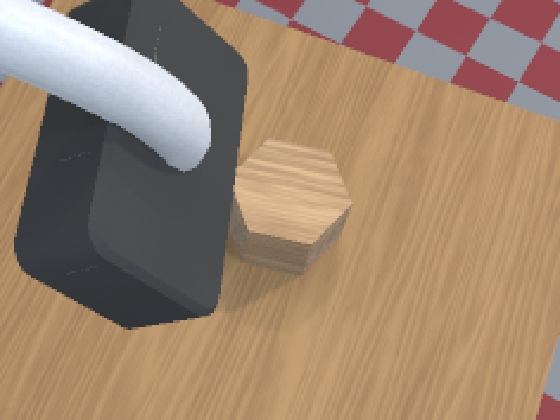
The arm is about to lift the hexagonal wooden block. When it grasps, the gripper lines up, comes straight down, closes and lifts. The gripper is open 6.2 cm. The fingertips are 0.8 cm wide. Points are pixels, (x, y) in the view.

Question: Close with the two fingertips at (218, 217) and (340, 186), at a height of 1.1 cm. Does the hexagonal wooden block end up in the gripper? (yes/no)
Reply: yes
